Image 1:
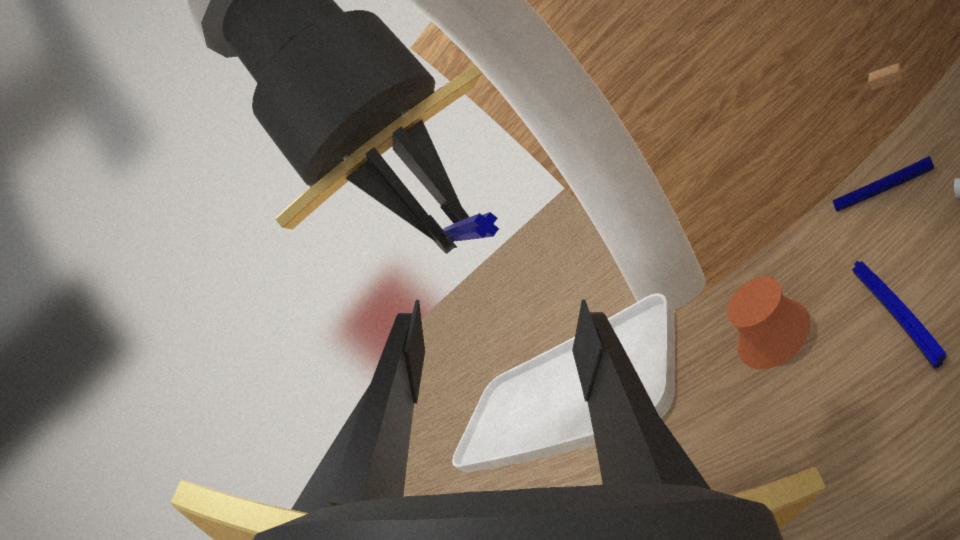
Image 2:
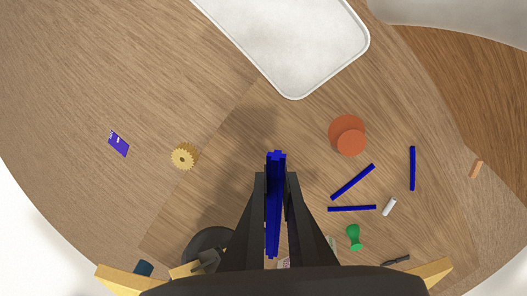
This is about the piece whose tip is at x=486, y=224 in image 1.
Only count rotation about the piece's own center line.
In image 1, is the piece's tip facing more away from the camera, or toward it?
toward
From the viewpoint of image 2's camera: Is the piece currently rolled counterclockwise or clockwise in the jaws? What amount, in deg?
clockwise, 13°
